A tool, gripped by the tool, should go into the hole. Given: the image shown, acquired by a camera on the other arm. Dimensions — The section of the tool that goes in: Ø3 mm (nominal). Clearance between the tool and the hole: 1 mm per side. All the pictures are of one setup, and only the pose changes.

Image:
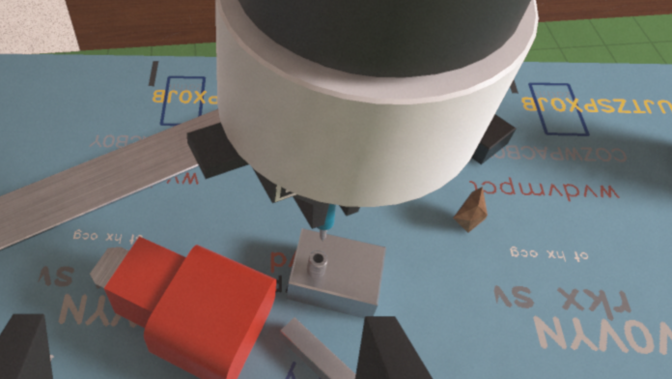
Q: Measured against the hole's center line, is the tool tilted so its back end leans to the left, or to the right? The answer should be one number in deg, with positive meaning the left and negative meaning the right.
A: 4
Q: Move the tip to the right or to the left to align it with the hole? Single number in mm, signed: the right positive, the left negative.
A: -0.3
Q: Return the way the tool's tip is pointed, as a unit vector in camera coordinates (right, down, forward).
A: [0.11, 0.58, 0.81]

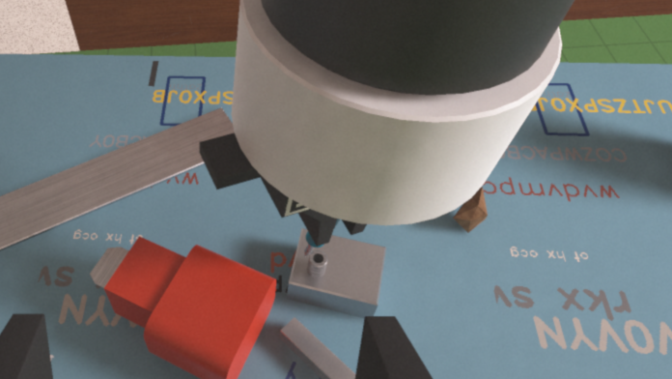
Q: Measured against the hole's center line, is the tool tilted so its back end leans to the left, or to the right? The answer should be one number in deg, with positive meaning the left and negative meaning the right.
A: -11
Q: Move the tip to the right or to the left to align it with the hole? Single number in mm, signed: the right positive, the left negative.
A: 6.1
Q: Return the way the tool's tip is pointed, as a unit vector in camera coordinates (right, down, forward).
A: [-0.14, 0.55, 0.82]

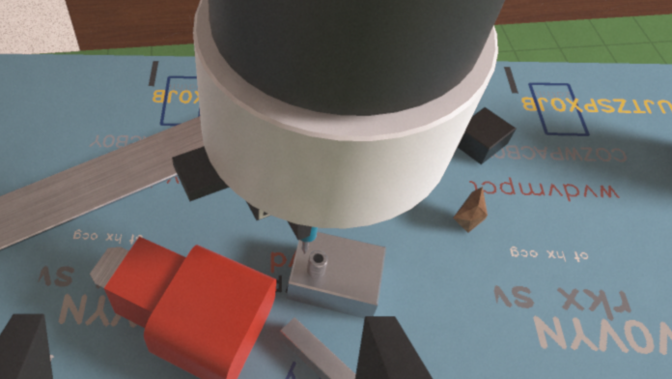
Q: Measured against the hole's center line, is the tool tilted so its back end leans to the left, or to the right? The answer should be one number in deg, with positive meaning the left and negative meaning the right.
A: 2
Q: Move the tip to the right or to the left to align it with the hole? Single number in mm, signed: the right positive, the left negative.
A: 6.6
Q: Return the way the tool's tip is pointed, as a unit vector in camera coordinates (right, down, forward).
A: [0.06, 0.62, 0.78]
